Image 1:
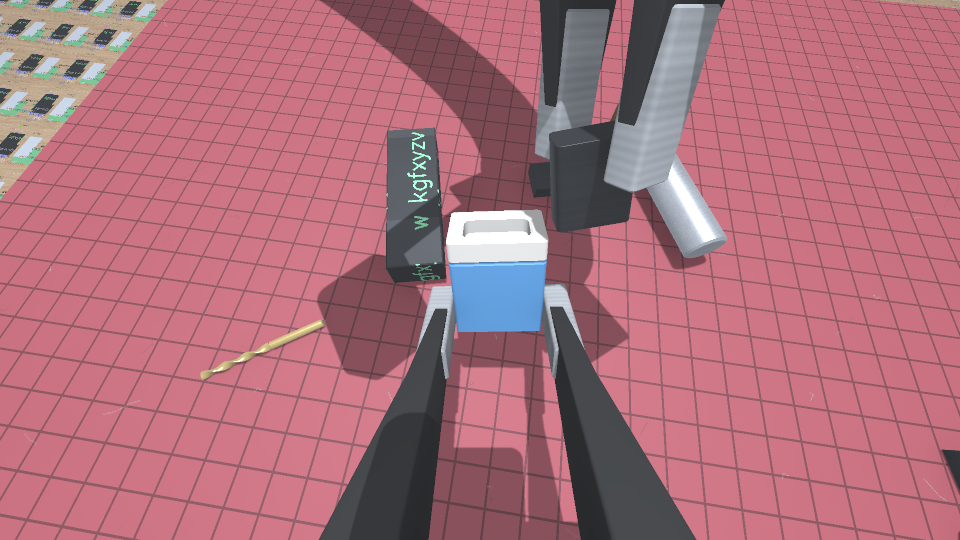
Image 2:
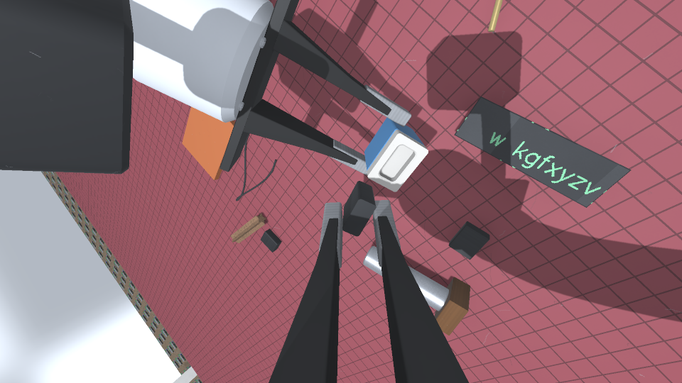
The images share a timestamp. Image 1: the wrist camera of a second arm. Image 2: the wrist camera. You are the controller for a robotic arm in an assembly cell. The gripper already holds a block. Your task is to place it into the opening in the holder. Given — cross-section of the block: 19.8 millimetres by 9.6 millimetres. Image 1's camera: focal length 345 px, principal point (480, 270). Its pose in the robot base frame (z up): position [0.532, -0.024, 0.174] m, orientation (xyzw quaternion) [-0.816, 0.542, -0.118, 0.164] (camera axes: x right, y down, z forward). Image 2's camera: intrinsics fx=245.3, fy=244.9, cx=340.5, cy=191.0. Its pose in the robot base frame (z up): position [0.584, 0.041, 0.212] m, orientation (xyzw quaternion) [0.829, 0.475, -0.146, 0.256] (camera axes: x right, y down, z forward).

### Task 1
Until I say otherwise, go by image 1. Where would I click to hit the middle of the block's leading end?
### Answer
(588, 218)

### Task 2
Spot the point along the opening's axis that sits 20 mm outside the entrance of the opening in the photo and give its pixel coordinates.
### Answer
(494, 165)

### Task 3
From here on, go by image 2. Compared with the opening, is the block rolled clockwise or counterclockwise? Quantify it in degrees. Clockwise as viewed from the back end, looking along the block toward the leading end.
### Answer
5 deg counterclockwise

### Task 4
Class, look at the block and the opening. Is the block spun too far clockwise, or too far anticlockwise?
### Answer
anticlockwise

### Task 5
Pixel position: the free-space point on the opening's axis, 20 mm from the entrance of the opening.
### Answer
(403, 181)

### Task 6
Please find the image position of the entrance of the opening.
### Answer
(397, 164)

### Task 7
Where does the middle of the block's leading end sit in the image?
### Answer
(357, 197)

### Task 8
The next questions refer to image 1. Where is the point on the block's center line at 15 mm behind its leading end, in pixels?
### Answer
(591, 168)

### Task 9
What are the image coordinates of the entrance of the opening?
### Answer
(496, 226)

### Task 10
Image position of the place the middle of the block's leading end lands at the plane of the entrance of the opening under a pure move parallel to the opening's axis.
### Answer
(585, 240)

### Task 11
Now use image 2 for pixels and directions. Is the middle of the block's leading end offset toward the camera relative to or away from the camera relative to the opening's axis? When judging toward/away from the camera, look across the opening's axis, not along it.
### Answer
Away

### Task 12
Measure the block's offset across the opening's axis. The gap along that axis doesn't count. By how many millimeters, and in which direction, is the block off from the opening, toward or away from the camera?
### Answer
11.8 mm away from the camera

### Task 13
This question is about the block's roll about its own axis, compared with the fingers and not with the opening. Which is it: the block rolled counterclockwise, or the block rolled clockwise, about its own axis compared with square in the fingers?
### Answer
Clockwise

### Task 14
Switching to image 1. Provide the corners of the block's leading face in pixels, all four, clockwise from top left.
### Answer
(550, 214), (618, 203), (630, 221), (557, 233)

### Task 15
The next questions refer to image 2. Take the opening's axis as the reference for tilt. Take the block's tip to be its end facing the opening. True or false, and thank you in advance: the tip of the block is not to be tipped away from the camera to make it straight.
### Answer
True

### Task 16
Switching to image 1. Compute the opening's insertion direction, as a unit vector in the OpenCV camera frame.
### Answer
[0.05, 0.79, 0.60]

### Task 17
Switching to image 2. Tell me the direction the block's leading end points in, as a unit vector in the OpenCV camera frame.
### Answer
[0.04, -0.40, 0.92]

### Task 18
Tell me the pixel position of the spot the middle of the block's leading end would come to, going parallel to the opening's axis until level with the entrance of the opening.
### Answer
(357, 190)

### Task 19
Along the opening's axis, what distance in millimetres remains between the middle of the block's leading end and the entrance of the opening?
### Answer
7.6 mm

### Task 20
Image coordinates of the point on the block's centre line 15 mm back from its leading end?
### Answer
(358, 209)
